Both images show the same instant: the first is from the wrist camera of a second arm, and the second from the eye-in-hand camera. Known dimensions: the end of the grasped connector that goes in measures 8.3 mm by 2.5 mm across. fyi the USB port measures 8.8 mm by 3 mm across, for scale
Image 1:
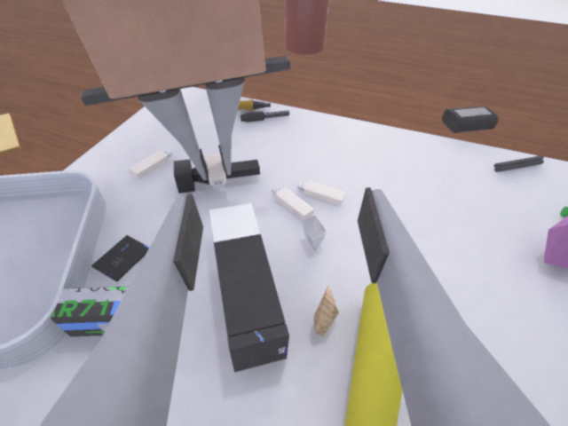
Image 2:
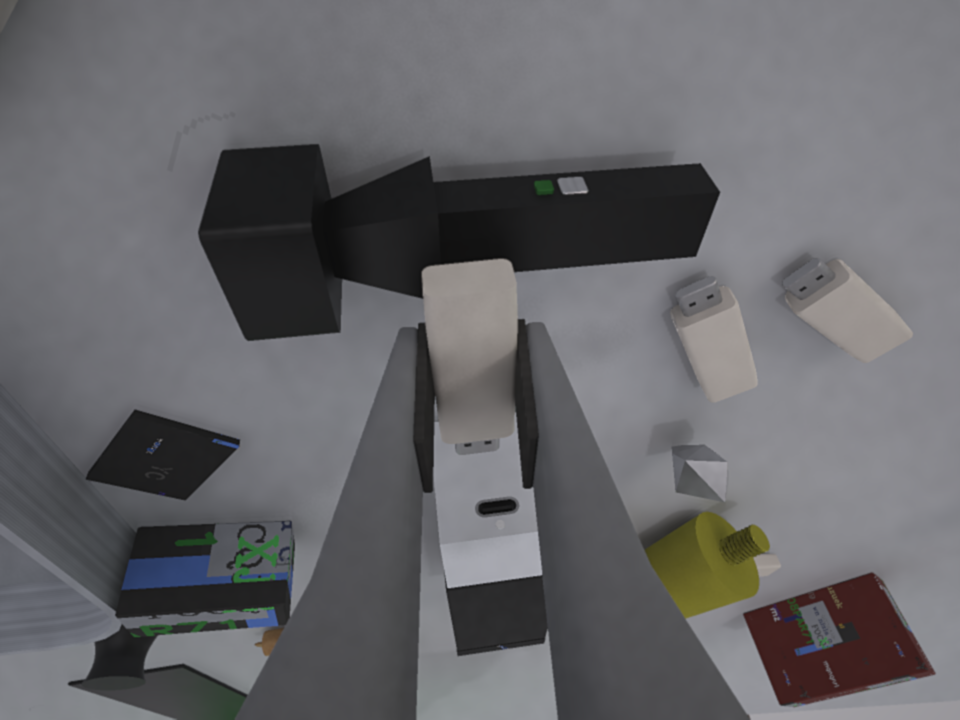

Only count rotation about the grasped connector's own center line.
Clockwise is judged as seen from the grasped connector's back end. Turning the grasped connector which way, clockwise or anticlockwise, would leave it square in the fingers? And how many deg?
5 degrees clockwise
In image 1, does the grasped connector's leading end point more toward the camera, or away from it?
toward
